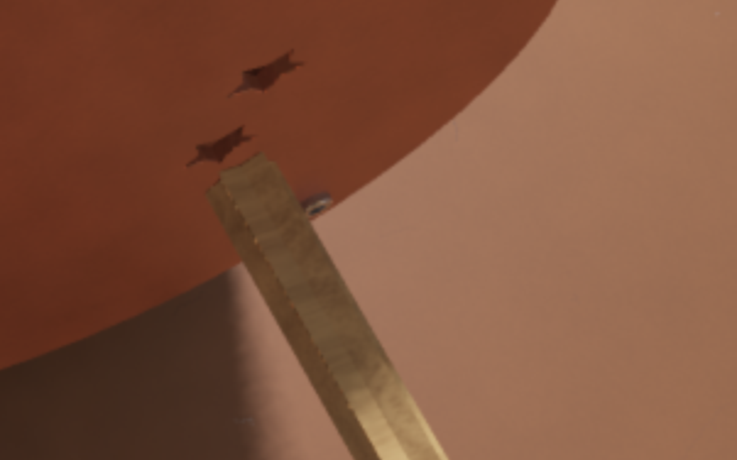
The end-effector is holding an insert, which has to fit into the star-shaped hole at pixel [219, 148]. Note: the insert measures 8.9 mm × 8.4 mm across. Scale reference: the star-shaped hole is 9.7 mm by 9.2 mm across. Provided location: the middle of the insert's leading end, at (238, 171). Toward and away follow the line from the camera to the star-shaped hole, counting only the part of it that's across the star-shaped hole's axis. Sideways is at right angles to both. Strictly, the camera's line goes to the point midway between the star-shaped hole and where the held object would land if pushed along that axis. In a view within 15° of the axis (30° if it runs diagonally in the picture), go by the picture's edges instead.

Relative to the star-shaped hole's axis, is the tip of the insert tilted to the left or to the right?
left
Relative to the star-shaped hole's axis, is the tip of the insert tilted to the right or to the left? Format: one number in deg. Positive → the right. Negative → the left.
-2
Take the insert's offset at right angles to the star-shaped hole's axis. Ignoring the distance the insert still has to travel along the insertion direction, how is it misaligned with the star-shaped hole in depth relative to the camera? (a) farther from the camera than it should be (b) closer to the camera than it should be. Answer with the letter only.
b
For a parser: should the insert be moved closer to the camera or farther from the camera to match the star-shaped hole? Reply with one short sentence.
It should be moved farther from the camera.
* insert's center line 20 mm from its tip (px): (322, 318)
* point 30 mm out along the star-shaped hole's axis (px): (333, 365)
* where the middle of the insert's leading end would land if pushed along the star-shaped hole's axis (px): (214, 125)
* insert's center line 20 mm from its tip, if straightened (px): (316, 320)
